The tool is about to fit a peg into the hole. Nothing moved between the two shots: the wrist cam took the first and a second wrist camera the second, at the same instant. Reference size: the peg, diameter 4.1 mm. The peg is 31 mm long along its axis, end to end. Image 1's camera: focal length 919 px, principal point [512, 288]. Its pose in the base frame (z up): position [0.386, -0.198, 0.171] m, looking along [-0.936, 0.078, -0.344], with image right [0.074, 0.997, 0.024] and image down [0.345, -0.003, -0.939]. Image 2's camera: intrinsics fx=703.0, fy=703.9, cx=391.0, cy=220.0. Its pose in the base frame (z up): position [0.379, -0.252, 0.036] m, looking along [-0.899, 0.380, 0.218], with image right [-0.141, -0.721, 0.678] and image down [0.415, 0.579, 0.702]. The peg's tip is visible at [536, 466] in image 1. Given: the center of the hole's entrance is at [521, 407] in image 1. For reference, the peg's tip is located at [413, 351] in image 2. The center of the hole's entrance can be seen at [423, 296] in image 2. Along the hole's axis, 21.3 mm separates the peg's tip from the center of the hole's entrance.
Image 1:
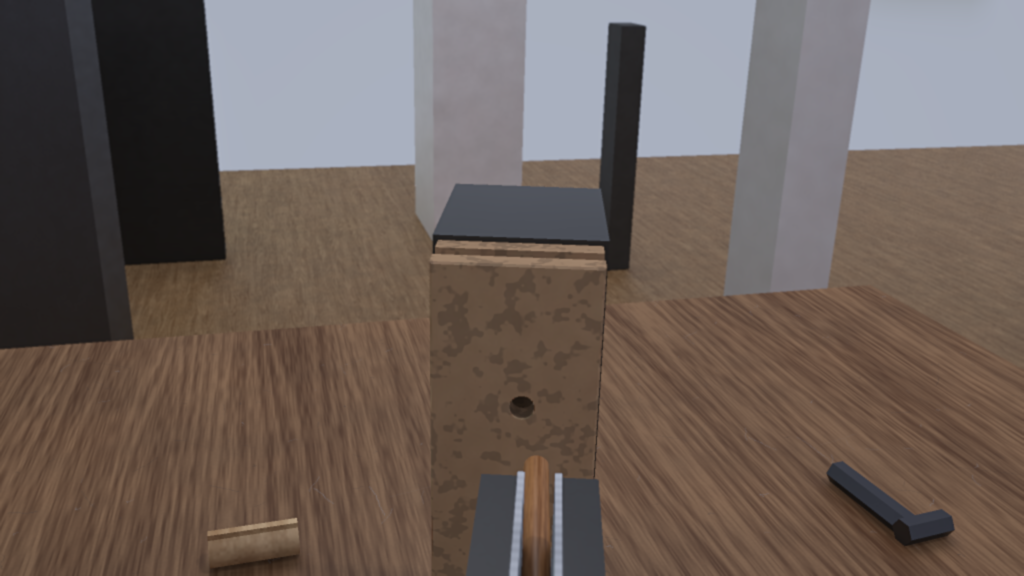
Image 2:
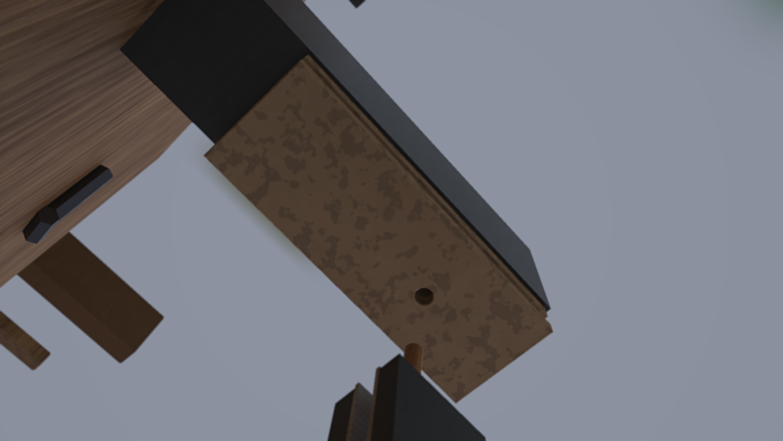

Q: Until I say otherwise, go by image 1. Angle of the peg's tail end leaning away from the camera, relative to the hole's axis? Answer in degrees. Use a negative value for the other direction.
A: 2
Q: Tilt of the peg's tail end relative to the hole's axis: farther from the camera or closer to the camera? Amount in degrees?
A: Farther, 2°
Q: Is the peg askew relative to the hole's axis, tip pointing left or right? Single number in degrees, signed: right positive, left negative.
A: -1
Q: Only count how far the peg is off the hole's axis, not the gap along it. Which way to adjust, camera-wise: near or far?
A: Far.
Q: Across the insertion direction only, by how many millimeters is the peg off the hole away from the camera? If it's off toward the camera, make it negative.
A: -0.6 mm
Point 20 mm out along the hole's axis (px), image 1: [516, 463]
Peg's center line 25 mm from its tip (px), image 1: [535, 565]
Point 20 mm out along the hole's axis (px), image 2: [423, 338]
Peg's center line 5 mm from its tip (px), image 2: [412, 363]
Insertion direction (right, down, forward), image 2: [0.05, -0.34, 0.94]
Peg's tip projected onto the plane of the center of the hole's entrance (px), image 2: [415, 306]
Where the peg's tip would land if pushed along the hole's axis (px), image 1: [539, 406]
